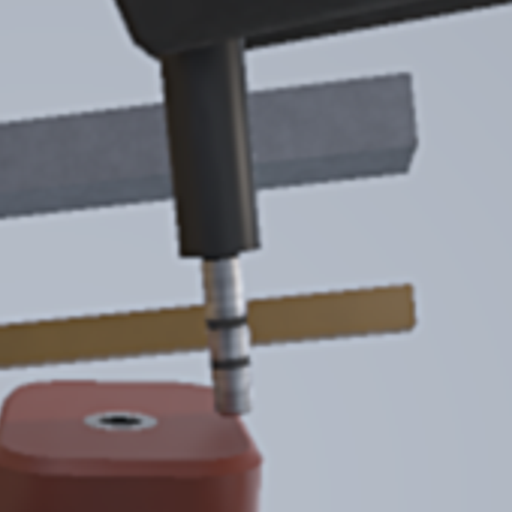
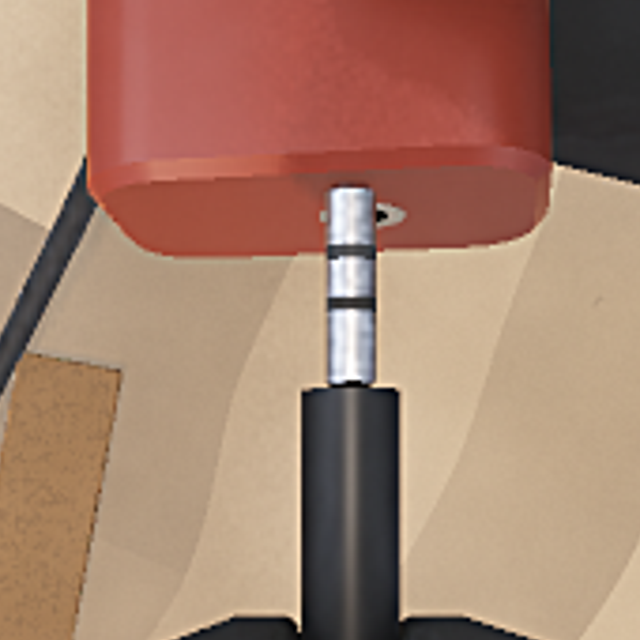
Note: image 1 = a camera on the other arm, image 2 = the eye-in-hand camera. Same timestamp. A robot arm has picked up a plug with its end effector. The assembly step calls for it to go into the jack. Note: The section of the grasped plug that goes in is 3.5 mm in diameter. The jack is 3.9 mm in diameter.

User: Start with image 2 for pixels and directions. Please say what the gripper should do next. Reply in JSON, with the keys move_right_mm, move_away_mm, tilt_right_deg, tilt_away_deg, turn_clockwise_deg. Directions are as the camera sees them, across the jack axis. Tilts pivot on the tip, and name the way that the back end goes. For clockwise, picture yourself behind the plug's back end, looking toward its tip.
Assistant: {"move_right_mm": 0.8, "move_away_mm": 10.0, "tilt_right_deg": 1, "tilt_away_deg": -8, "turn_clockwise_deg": 0}
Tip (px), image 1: [234, 414]
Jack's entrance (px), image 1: [120, 421]
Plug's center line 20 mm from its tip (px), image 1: [213, 180]
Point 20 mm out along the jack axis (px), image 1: [126, 187]
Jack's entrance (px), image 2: [362, 215]
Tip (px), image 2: [351, 185]
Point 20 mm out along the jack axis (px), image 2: [364, 480]
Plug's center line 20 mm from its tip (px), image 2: [350, 476]
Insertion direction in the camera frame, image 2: [-0.01, -1.00, 0.08]
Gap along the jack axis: 0.8 mm
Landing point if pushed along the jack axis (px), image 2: [350, 173]
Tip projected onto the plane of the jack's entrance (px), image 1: [234, 423]
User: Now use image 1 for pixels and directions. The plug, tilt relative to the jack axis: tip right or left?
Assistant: Right
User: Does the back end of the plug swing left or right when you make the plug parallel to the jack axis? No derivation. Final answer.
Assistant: Right
